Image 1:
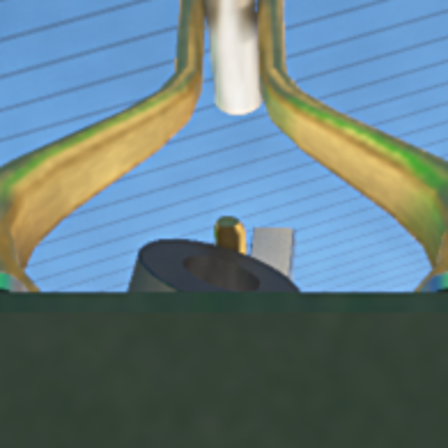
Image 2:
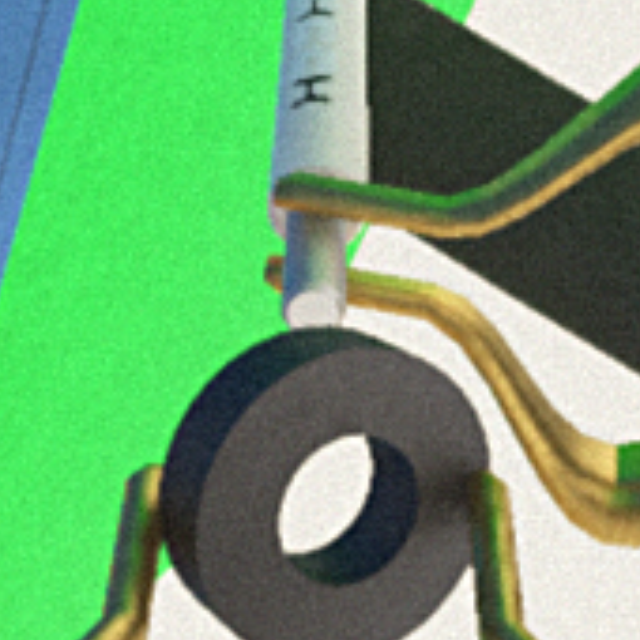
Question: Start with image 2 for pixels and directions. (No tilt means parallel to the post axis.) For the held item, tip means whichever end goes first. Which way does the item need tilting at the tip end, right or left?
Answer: Right

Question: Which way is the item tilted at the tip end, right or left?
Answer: Left

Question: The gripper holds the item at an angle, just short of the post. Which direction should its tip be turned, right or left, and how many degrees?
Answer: Right, 29 degrees

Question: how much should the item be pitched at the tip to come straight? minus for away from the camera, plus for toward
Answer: +20°

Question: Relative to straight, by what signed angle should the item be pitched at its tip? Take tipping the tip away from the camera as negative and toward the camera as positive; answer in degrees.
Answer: +20°

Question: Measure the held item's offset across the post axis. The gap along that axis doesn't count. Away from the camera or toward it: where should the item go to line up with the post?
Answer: Away from it

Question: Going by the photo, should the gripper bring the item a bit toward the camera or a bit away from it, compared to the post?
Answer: A bit away from the camera, 5.1 mm.

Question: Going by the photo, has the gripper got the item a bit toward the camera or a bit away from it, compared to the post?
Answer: A bit toward the camera, 5.1 mm.
